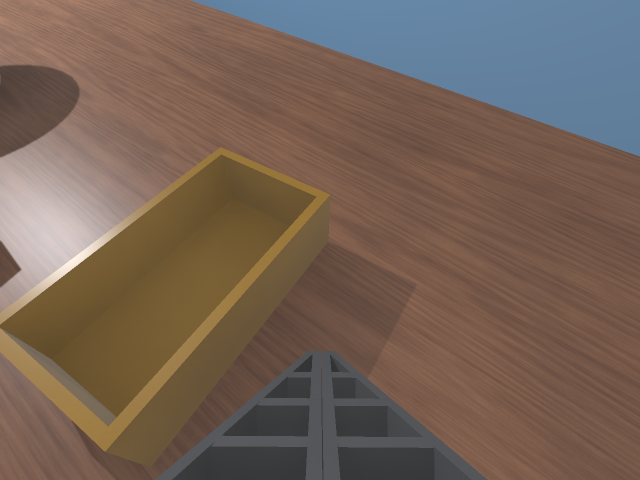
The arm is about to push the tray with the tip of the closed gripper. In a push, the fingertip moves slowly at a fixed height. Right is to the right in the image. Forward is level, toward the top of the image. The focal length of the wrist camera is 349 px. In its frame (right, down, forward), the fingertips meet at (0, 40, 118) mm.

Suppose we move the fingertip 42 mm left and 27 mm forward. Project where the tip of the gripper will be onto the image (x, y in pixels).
(211, 288)

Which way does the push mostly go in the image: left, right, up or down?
left

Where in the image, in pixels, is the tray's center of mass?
(195, 281)

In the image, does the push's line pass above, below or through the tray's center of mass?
Through it

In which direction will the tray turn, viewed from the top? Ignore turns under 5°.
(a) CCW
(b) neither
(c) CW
b
